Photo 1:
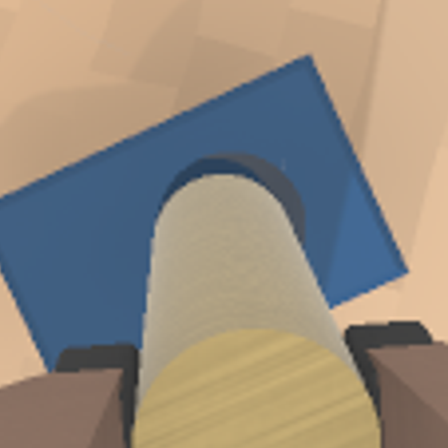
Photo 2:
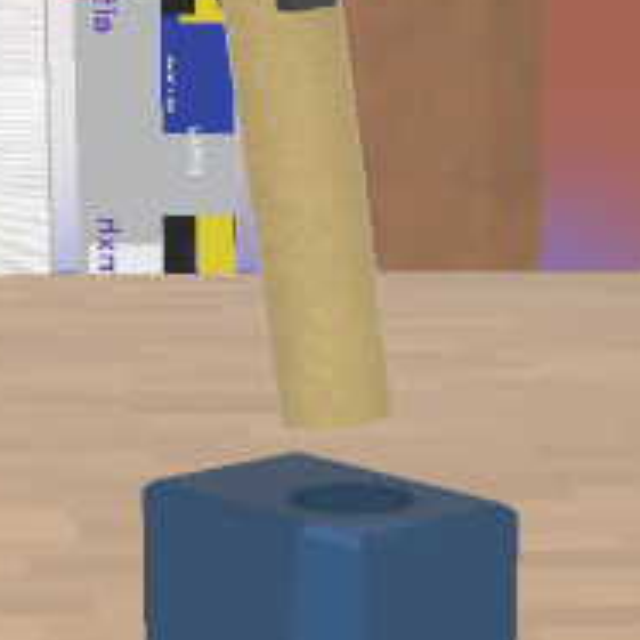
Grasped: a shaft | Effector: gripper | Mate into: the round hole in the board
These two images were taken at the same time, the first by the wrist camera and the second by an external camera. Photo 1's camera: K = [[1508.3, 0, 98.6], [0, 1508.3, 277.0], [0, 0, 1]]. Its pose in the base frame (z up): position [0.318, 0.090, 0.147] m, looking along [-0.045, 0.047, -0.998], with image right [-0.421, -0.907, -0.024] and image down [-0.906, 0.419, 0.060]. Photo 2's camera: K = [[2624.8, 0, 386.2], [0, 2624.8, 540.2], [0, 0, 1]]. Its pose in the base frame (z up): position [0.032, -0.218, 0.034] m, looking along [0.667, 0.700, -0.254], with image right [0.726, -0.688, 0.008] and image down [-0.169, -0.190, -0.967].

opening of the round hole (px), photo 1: (231,226)
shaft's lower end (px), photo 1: (222,242)
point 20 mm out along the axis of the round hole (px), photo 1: (241,231)
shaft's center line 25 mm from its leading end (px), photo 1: (228,279)
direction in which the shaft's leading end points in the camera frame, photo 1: [0.05, -0.19, 0.98]
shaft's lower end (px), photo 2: (336,415)
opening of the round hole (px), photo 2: (350,498)
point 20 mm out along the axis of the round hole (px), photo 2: (351,374)
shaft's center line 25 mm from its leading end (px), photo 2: (316,260)
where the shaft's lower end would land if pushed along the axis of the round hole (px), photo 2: (336,496)
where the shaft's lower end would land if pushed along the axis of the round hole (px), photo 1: (216,239)

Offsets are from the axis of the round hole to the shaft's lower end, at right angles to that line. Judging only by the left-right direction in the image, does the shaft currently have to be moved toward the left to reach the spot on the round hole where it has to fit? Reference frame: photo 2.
No

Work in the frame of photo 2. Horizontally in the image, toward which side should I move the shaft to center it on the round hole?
The right.

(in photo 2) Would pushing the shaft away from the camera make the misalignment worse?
Yes

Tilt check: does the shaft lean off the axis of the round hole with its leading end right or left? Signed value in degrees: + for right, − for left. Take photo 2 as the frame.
8
